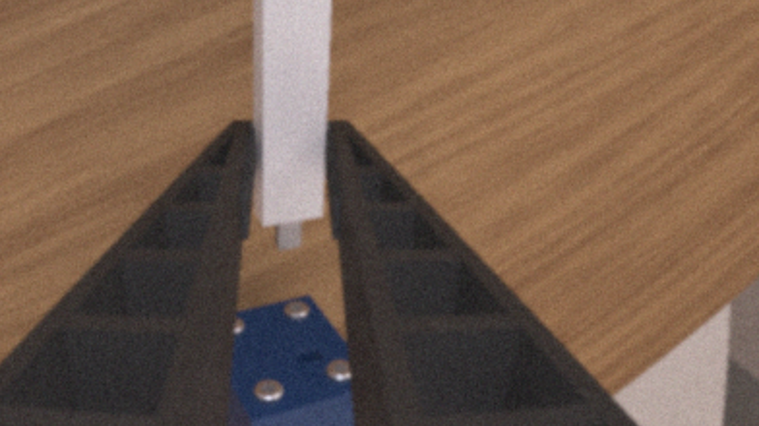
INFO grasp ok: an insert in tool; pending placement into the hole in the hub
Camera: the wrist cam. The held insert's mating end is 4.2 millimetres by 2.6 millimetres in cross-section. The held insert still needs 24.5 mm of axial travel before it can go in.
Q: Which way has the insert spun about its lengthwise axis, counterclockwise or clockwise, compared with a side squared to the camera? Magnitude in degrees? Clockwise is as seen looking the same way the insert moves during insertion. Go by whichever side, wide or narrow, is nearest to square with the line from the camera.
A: Hard to tell from this view: probably between 8° clockwise and 26° counterclockwise. A closer look or another angle would help.
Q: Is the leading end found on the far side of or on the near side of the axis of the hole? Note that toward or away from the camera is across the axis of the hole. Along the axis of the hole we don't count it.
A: far side
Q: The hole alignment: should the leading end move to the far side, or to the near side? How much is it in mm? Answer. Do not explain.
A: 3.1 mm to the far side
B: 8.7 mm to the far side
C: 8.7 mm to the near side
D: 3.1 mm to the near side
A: D
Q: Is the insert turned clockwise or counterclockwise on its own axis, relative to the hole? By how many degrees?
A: Hard to tell from this view: probably between 29° clockwise and 4° counterclockwise. A closer look or another angle would help.
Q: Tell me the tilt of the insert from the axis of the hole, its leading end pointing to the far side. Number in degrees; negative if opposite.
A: 2
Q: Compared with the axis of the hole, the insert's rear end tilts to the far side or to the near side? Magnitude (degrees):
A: near side, 2°
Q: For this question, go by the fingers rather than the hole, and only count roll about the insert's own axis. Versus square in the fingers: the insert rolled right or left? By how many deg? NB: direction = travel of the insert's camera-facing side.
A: Hard to tell from this view: somewhere between 7° right and 41° right. I'd look again from closer, or from another side.
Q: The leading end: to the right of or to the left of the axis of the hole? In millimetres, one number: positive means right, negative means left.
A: -4.4
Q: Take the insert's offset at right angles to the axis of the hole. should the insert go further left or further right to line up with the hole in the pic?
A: further right
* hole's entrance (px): (308, 355)
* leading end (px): (287, 245)
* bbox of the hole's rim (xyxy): [294, 348, 323, 363]
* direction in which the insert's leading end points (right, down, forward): [-0.02, 0.91, 0.42]
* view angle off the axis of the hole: 49°
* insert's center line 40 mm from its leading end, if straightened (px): (289, 36)
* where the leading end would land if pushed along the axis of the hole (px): (286, 345)
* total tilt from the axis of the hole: 2°
